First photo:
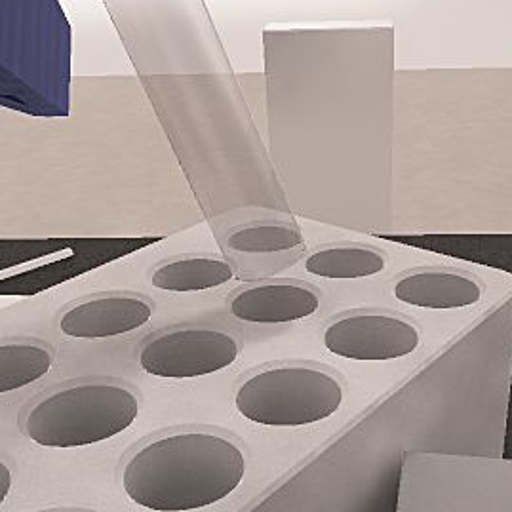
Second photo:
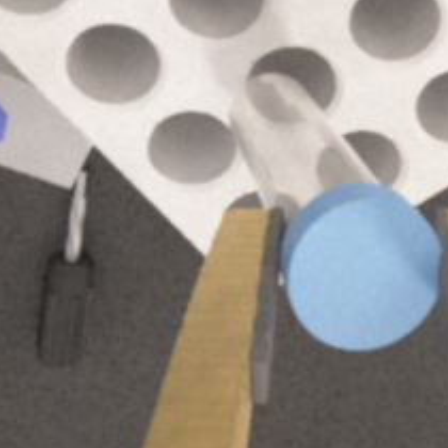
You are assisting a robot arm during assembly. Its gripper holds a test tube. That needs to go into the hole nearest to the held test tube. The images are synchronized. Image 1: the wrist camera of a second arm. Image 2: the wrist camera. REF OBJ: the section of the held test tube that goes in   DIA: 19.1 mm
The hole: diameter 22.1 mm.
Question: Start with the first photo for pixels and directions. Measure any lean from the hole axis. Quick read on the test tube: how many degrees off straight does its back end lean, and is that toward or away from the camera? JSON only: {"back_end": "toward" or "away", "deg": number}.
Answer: {"back_end": "away", "deg": 4}

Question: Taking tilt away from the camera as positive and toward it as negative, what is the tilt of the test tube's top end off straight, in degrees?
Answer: +4°

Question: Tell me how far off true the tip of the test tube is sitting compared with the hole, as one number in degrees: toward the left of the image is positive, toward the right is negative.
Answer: -19°

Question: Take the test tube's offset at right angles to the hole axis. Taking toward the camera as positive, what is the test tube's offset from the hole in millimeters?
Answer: 5.8 mm
